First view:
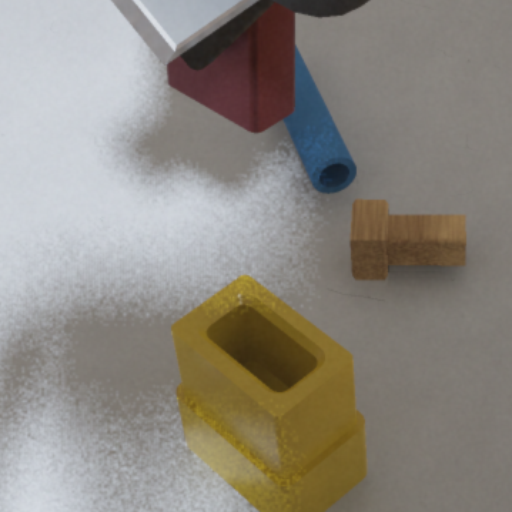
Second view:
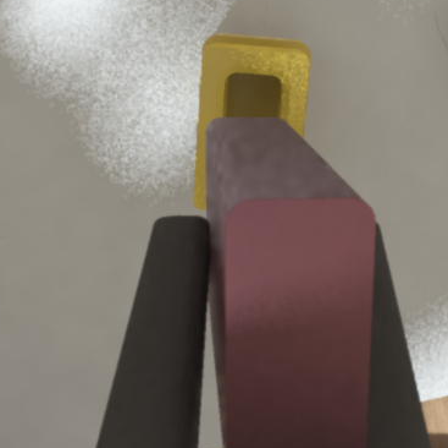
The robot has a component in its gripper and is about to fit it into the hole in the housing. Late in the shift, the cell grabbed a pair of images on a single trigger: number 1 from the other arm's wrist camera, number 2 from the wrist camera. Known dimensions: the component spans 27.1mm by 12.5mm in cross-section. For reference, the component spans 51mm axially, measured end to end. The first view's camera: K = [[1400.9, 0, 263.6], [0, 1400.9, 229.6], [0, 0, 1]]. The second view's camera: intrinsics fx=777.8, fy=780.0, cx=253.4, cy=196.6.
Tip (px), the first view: (230, 95)
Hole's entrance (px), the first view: (260, 342)
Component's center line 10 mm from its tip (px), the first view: (229, 54)
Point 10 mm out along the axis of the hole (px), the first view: (257, 315)
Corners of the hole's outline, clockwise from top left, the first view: (200, 327), (243, 296), (322, 357), (278, 391)
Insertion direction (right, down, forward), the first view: [0.08, 0.70, 0.71]
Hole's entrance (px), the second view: (249, 133)
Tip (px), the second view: (247, 208)
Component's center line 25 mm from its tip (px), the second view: (265, 259)
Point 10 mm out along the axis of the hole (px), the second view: (249, 140)
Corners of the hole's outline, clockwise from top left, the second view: (225, 71), (284, 76), (273, 193), (216, 188)
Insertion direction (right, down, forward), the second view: [0.01, -0.23, 0.97]
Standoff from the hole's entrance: 77.3 mm
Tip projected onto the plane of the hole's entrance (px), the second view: (253, 131)
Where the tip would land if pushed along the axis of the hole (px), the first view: (261, 338)
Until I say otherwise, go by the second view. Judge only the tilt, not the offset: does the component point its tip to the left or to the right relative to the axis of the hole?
Left
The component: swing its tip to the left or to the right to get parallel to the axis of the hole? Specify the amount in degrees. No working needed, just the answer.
6 deg right
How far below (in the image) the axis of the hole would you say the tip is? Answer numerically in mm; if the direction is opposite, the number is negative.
-0.4
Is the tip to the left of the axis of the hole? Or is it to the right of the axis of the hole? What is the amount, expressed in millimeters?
1.0 mm right
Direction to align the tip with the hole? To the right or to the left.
Left
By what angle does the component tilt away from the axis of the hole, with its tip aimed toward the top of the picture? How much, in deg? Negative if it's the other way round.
0
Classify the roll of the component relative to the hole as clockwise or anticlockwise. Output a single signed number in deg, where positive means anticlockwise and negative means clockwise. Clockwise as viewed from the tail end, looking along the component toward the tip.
4
